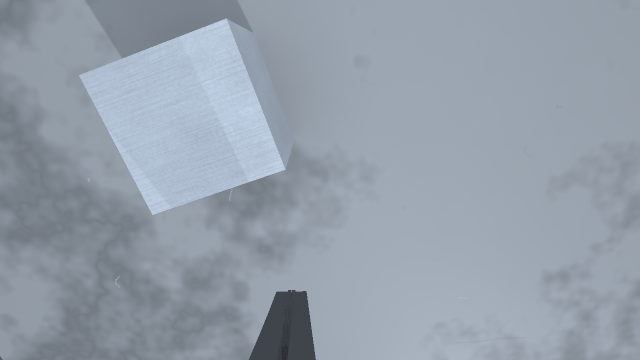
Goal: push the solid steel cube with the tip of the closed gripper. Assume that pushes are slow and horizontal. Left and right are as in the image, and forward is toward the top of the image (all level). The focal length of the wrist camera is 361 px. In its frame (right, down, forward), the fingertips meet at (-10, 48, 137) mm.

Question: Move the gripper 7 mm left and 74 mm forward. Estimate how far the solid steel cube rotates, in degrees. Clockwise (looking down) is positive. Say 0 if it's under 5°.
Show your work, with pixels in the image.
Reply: The push goes from (292, 305) to (264, 108).
In the image, it goes mostly up.
The center of mass is at (208, 114). Projected to the push's height, it's at (195, 120).
The push's line passes right of the center of mass.
Pushing up, right of the center of mass, turns it counterclockwise.
Answer: -39

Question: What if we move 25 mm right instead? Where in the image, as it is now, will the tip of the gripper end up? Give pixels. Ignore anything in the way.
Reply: (359, 305)

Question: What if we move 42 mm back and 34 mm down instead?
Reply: (298, 333)

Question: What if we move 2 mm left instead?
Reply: (288, 305)

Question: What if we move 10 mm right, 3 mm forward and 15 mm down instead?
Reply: (318, 276)

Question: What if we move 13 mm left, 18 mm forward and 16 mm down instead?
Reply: (262, 242)

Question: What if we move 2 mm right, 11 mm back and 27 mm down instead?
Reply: (300, 288)

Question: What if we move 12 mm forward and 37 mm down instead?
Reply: (296, 233)
